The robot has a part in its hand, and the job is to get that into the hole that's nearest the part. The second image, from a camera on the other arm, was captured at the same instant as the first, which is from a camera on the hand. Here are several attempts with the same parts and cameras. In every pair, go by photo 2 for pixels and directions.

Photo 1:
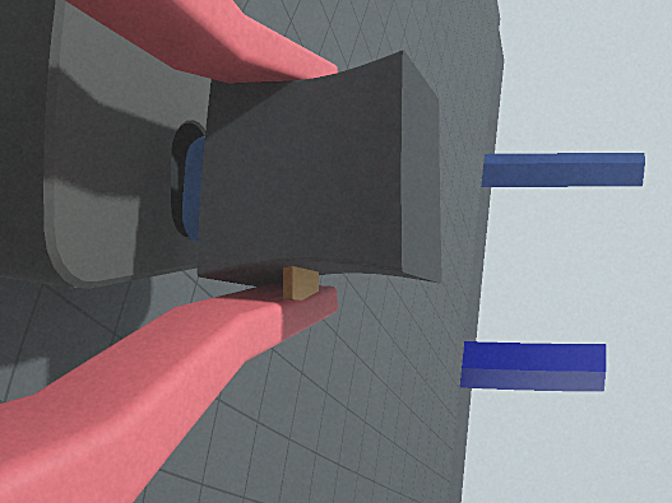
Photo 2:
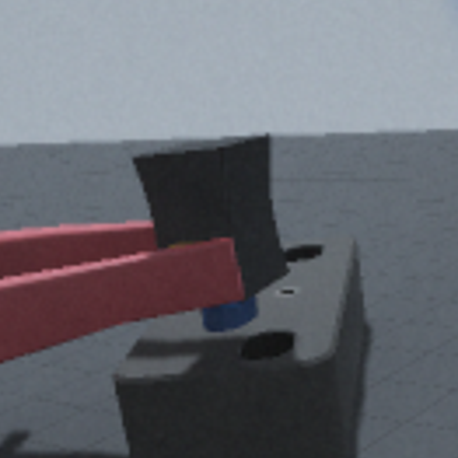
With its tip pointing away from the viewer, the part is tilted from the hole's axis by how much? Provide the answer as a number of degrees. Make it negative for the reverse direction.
-3.8
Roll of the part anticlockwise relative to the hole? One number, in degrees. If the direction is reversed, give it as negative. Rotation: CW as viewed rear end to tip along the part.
-12.4
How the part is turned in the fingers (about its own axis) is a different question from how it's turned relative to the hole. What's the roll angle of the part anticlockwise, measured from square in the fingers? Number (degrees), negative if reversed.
-12.4
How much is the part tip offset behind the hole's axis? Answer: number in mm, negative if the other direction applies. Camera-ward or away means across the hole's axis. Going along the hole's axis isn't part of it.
-0.5
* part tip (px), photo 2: (231,322)

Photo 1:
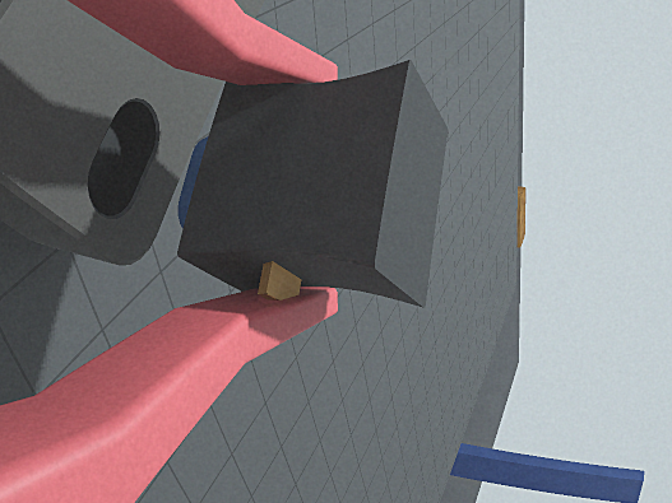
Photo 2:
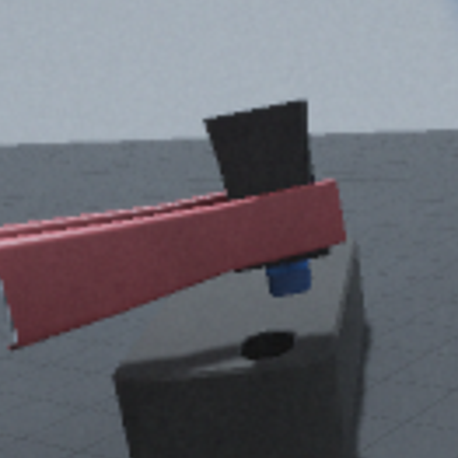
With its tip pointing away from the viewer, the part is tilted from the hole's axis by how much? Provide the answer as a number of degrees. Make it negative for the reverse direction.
-5.7
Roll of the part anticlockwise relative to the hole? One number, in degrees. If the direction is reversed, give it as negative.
4.2
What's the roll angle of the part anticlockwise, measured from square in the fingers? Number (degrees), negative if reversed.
-24.1
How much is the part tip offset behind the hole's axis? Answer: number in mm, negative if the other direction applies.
-1.0
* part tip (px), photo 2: (291,289)
